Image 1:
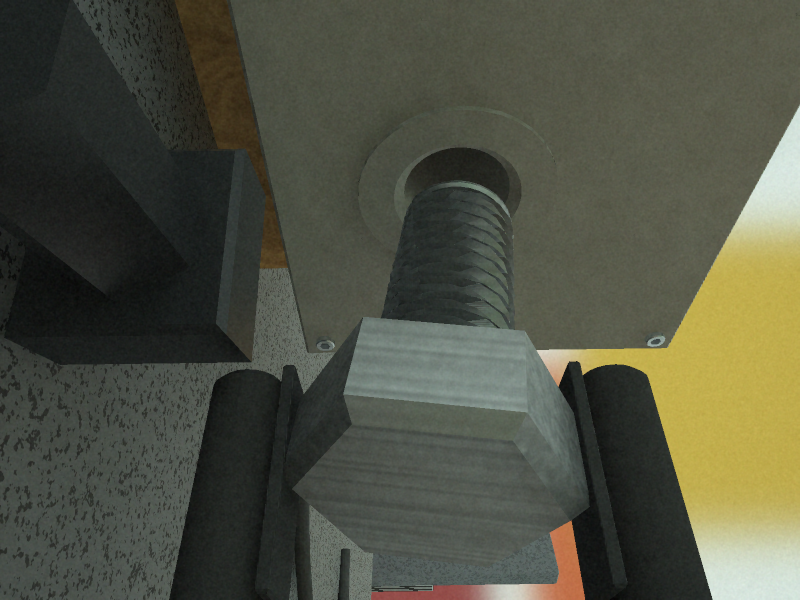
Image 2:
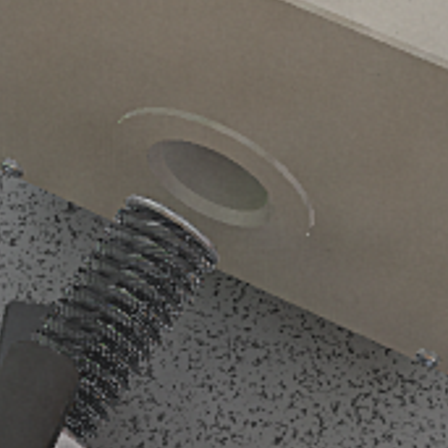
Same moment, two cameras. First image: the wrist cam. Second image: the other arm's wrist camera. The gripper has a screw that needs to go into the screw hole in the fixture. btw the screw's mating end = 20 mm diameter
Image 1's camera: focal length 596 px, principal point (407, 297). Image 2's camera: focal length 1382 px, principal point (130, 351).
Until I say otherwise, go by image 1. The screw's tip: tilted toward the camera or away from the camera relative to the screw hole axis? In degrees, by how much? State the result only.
Away, 8°

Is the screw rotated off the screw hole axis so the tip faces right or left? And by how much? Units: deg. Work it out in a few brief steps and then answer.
Tip at (457, 225)
50 mm back along its center line: (432, 466)
If it were straight, that would be at (484, 495)
The difference has a component of 47.4 px left
At about 8.22 px/mm, that's 47.4 / 8.22 = 5.8 mm
Its tail end leans asin(5.8 / 50) = 7° that way, so its tip points right
=> Right, 7°

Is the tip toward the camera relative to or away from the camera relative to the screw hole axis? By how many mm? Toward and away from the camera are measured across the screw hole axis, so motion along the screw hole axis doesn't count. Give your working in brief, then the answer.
Image 1: tip at (457, 225), screw hole at (457, 198)
Image 2: tip at (174, 227), screw hole at (209, 184)
Let g be the gap along the axis, d the offset away from image 1's camera, and s the offset to the right in image 1
s ≈ -0.4 mm
In image 1 it looks 4.8 mm out along the axis: 0.64 g + 0.77 d = 4.8
In image 2 it looks 9.4 mm out along the axis: 0.9 g - 0.14 d - 0.41 s = 9.4
Solving: g = 9.9 mm, d = -2.0 mm
=> Toward, 2.0 mm

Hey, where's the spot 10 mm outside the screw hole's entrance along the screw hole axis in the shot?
(461, 233)

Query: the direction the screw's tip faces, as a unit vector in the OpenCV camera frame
[0.12, -0.66, 0.74]

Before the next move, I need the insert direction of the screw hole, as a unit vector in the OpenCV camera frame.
[-0.01, -0.76, 0.66]

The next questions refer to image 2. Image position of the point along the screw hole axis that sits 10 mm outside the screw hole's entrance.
(184, 230)

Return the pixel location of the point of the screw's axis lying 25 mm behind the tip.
(93, 343)

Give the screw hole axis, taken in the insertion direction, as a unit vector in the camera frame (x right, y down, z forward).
[0.46, -0.83, 0.31]

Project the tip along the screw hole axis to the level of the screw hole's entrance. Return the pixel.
(199, 181)

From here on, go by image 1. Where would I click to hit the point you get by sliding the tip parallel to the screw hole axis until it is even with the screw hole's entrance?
(454, 190)
